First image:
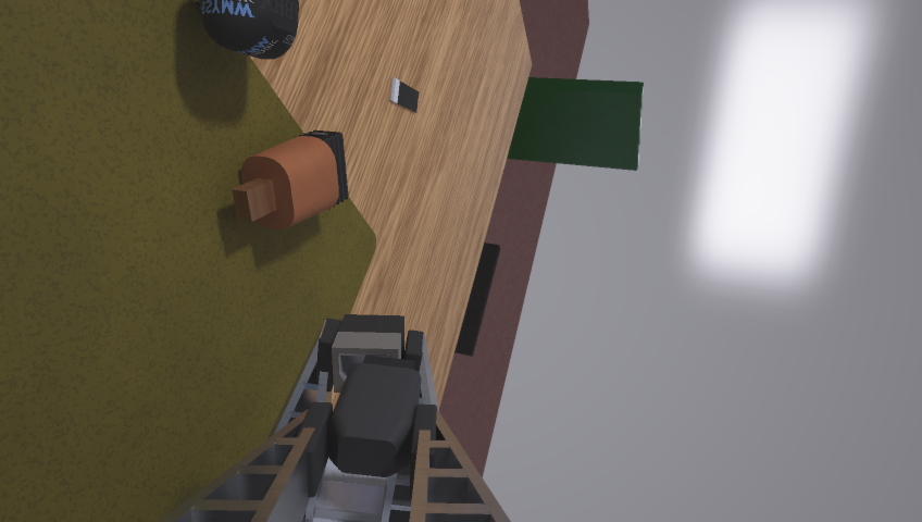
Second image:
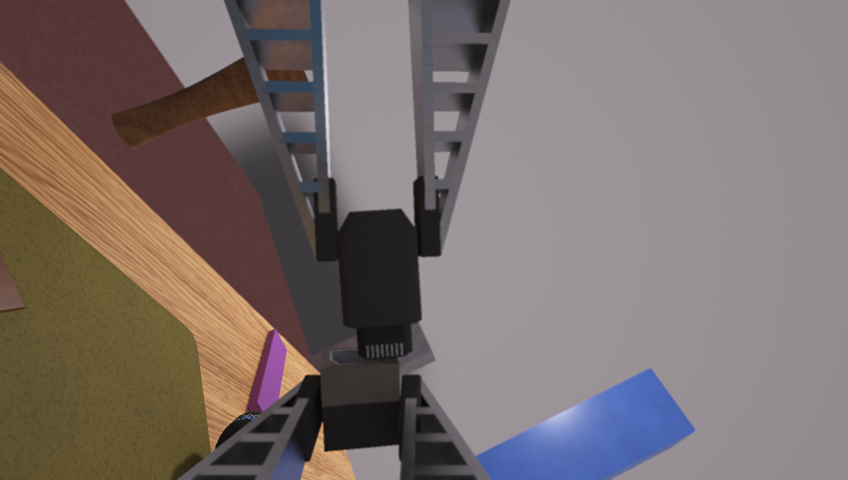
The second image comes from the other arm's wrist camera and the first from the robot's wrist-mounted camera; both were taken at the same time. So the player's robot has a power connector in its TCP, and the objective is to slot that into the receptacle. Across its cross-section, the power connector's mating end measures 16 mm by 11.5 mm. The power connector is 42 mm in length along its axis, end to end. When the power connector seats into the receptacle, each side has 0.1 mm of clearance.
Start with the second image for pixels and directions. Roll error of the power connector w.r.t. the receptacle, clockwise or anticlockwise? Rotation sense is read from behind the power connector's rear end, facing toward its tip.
Clockwise

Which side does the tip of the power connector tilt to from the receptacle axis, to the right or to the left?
Right

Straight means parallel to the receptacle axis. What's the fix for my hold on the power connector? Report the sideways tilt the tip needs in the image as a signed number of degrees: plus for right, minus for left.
-2°

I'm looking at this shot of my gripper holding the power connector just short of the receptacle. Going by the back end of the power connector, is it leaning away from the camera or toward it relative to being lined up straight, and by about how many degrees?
Away from the camera, 2°

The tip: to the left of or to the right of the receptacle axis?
Right

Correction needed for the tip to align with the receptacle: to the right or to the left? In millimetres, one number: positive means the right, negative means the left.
-7.7
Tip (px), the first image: (388, 372)
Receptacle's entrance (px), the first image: (365, 371)
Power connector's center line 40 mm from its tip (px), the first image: (367, 452)
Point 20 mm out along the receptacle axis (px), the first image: (356, 408)
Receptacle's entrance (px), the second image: (359, 356)
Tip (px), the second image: (385, 352)
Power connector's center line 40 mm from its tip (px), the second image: (376, 217)
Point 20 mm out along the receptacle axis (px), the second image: (357, 288)
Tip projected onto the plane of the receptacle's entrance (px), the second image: (385, 354)
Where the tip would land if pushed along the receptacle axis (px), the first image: (389, 371)

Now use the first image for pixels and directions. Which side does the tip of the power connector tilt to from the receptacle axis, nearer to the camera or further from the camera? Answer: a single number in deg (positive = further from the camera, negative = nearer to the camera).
1
